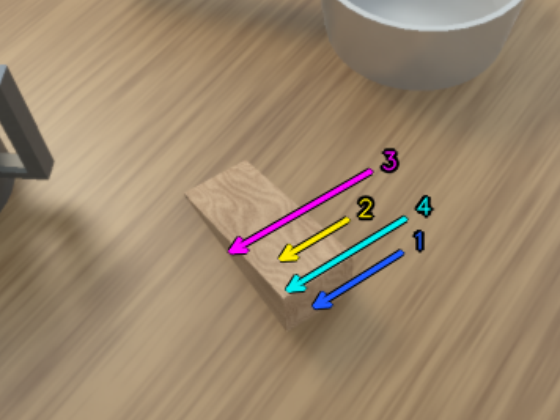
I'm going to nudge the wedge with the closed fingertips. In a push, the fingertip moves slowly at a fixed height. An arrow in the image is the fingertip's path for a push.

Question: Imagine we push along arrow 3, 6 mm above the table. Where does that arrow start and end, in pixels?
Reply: From (369, 171) to (231, 251)

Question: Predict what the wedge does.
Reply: It slides, and turns counterclockwise by about 45° (seen from above).
